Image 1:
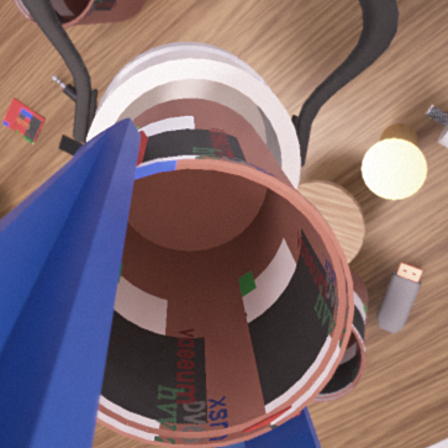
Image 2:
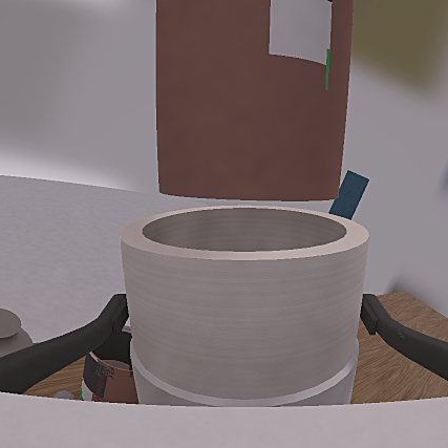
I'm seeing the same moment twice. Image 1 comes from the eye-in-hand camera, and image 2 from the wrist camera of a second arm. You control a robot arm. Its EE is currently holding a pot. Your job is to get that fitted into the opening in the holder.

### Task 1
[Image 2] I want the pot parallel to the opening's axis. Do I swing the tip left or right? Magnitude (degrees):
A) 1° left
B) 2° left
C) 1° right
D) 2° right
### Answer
D
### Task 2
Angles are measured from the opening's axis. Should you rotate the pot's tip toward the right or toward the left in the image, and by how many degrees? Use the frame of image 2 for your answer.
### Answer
Toward the right, 2°
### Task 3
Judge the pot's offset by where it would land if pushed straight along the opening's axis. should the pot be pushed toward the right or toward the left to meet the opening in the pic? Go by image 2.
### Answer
toward the left
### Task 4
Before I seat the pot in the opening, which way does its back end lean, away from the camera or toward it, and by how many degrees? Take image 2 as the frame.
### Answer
Away from the camera, by 2 degrees.
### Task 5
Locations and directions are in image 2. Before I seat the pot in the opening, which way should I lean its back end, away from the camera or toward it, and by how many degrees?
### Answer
Toward the camera, by 2 degrees.
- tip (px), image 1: (189, 178)
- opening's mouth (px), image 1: (192, 168)
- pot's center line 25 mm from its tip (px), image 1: (190, 204)
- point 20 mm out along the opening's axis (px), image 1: (195, 185)
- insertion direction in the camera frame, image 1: [-0.05, -0.26, 0.97]
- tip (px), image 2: (248, 190)
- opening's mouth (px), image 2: (244, 224)
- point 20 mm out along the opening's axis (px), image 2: (244, 156)
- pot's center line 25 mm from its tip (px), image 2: (251, 106)
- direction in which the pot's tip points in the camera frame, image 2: [-0.03, 0.93, 0.38]
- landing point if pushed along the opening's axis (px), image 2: (248, 223)
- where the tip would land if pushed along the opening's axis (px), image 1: (188, 169)
